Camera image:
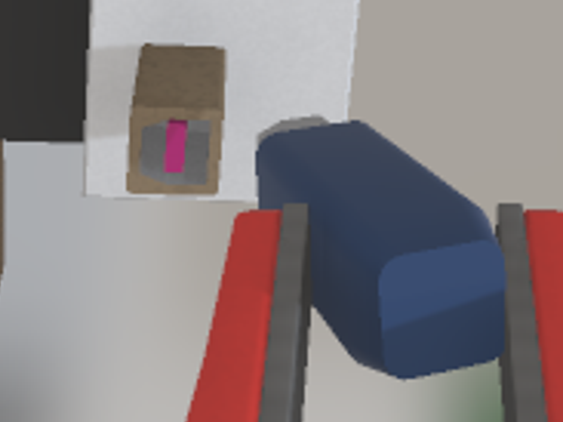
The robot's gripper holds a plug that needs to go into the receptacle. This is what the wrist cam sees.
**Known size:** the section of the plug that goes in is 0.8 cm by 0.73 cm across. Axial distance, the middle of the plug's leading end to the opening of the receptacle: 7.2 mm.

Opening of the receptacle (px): (174, 152)
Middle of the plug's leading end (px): (289, 155)
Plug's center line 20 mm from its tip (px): (339, 203)
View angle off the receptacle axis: 31.1°
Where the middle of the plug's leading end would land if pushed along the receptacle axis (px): (288, 121)
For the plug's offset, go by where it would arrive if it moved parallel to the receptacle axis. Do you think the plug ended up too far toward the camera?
Yes
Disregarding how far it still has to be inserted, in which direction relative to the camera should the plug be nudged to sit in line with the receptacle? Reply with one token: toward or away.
away
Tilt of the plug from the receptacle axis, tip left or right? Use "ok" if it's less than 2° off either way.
Left
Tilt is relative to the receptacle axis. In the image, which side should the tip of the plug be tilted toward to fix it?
Right
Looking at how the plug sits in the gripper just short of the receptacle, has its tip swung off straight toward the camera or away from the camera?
Its tip has swung 17.6° away from the camera.
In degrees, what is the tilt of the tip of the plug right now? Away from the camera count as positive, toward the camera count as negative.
+17.6°
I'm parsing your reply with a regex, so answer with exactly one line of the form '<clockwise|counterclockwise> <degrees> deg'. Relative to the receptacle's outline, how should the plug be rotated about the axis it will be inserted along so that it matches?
clockwise 6.4 deg
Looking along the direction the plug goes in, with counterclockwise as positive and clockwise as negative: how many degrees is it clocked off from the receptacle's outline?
6.4°
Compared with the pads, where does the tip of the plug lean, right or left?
Left
